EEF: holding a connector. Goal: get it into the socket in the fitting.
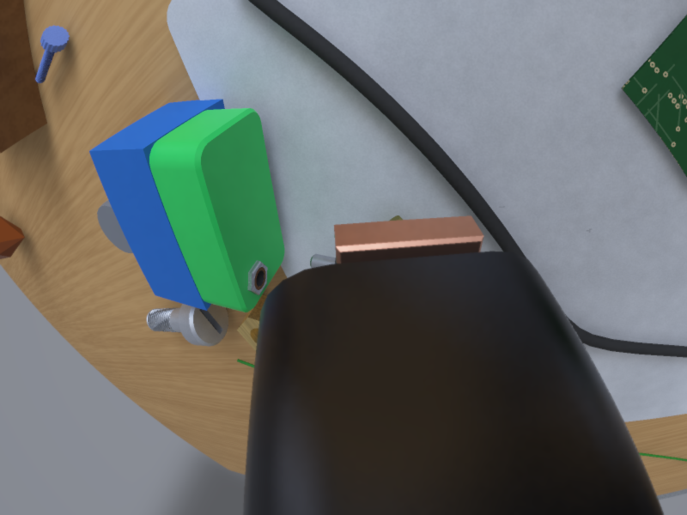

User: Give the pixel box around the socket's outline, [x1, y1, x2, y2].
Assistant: [256, 270, 264, 286]
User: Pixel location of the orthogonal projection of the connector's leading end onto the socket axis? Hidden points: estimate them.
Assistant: [310, 288]
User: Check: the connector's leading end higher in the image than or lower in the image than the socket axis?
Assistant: Higher
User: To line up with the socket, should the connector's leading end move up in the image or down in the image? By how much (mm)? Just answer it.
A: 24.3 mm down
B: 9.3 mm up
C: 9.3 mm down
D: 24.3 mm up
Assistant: C
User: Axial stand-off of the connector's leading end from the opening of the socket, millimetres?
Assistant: 19.9 mm
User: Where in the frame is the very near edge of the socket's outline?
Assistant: [256, 278]
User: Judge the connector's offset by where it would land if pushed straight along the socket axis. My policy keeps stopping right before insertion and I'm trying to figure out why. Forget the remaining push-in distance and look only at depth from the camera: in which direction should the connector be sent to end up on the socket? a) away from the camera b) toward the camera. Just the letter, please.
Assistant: a
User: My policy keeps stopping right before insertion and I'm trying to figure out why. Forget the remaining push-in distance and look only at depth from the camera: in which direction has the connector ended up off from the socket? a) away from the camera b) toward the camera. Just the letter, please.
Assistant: b
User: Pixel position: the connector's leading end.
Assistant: [312, 261]
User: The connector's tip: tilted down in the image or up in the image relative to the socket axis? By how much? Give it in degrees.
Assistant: Up, 2°
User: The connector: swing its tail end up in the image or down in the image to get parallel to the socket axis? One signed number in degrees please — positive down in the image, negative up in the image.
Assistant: -2
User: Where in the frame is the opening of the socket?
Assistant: [260, 278]
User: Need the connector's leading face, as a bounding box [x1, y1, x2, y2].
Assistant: [309, 255, 314, 266]
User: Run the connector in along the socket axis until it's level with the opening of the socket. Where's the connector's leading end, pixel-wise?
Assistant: [261, 252]
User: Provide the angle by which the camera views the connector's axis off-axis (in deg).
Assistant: 68°
